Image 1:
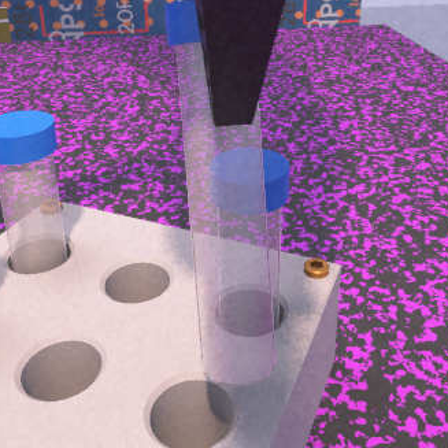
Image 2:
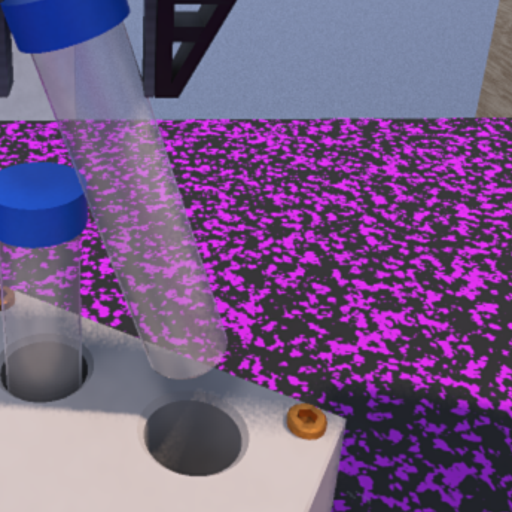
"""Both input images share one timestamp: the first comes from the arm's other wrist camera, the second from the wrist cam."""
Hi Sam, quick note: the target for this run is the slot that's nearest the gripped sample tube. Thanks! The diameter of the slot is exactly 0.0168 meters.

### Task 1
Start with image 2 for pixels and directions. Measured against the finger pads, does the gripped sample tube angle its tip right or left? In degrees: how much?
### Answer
Right, 18.0°
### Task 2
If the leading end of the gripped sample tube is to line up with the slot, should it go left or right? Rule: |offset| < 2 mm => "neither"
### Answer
neither
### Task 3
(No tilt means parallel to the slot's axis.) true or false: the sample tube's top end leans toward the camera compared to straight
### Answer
true
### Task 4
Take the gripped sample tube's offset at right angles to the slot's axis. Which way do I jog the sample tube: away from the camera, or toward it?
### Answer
toward
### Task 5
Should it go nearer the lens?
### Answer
Yes
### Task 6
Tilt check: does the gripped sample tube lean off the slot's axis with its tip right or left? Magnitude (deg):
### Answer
Right, 17.6°
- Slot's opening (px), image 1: (192, 409)
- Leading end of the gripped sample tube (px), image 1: (239, 368)
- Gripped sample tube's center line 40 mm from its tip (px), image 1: (224, 164)
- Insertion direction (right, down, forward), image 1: [0.00, 0.92, 0.39]
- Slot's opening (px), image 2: (192, 430)
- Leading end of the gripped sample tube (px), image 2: (188, 351)
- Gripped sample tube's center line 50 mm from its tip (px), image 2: (100, 104)
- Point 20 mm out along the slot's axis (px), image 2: (198, 336)
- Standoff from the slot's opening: 8.9 mm
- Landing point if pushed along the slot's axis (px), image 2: (186, 391)
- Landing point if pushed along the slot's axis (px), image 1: (239, 402)
